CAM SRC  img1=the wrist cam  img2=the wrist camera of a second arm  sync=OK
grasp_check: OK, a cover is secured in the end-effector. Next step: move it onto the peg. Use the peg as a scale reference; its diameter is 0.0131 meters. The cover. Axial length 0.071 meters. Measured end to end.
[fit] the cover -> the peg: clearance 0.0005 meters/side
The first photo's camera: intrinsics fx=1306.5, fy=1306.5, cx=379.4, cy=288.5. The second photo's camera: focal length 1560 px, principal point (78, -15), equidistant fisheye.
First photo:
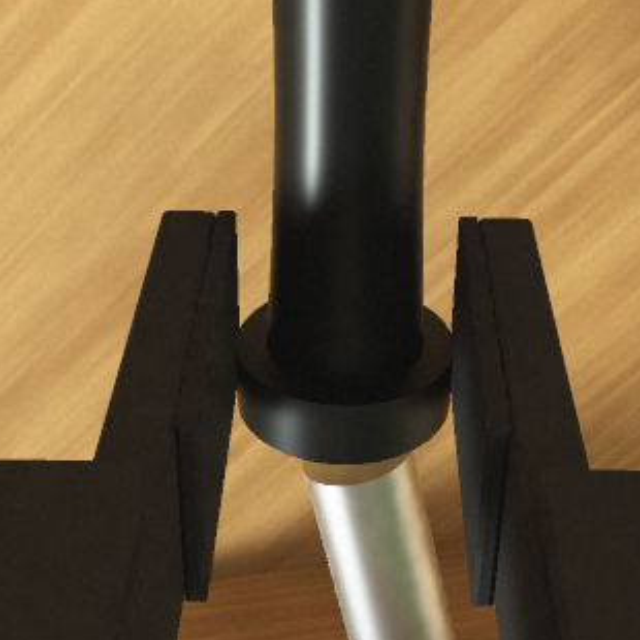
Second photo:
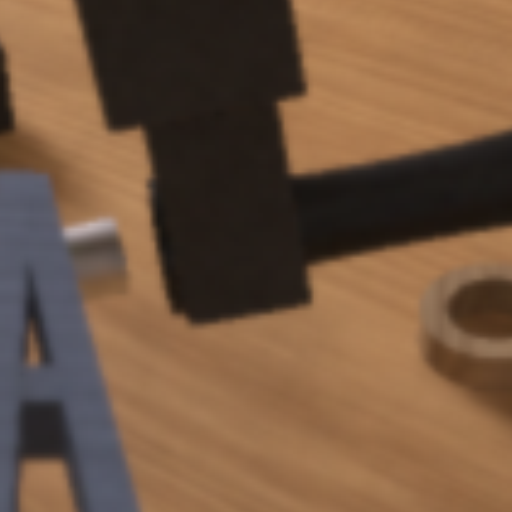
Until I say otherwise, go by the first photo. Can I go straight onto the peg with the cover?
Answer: No. Swing the cover's tail end 12° left and 9° farther from the camera, pivoting on its leading end. Then guide it straight on.
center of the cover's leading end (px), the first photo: (343, 399)
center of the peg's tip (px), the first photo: (356, 454)
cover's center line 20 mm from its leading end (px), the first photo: (347, 248)
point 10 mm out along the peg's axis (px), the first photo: (338, 381)
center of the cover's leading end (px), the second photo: (161, 246)
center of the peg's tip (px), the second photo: (118, 255)
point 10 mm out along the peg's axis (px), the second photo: (175, 243)
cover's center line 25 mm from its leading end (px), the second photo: (306, 219)
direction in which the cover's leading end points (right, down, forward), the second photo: [-0.98, 0.19, 0.09]
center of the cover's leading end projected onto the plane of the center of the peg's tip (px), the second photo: (118, 256)
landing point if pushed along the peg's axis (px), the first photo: (357, 454)
